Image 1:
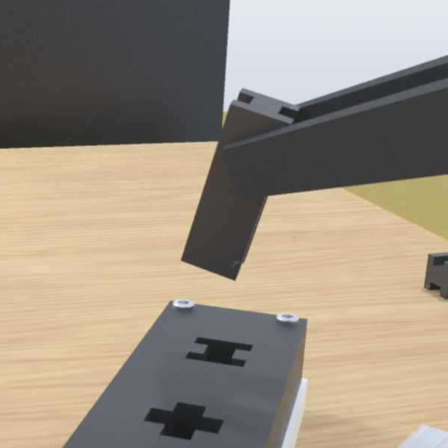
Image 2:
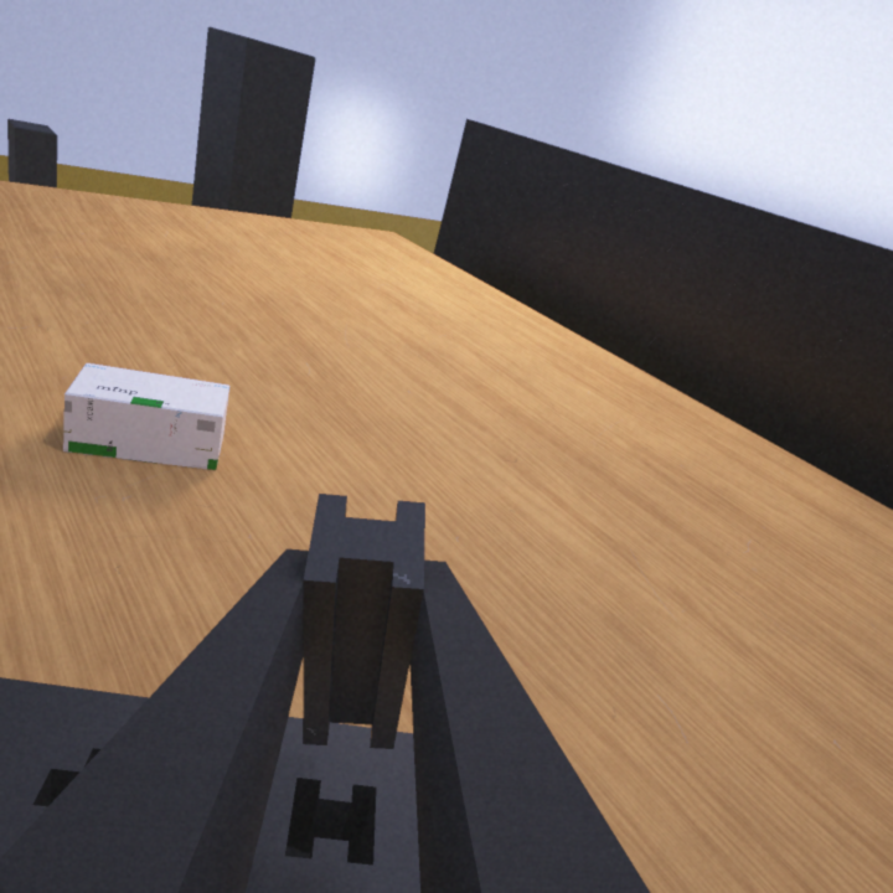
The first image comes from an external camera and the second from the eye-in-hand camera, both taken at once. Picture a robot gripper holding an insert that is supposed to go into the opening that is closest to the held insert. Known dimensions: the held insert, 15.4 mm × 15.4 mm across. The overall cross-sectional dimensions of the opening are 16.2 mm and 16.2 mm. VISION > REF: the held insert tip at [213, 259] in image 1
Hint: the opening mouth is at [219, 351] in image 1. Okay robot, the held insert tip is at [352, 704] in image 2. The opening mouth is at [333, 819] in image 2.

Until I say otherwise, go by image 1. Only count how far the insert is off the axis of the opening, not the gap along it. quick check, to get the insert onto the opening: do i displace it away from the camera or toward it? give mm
away from the camera, 1.3 mm

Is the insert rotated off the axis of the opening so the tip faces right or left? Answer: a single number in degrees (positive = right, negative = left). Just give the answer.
-13.3

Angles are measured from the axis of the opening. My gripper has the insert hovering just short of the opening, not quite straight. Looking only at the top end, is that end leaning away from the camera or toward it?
Toward the camera.

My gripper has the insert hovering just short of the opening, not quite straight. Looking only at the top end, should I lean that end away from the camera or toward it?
Away from the camera.
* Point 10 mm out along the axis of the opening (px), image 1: [221, 318]
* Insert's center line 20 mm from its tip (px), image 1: [235, 194]
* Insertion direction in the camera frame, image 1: [-0.01, 0.95, 0.31]
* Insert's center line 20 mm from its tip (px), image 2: [358, 641]
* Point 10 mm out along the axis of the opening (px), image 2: [343, 784]
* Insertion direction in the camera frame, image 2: [-0.25, 0.87, 0.43]
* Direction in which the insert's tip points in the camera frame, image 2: [-0.14, 0.74, 0.66]
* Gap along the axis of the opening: 27.5 mm
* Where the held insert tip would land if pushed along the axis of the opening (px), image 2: [325, 804]
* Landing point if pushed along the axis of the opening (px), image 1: [208, 352]

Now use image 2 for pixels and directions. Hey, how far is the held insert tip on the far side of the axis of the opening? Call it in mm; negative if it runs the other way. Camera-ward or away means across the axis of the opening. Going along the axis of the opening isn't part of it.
2.6

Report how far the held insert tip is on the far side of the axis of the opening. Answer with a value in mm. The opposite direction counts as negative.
2.6
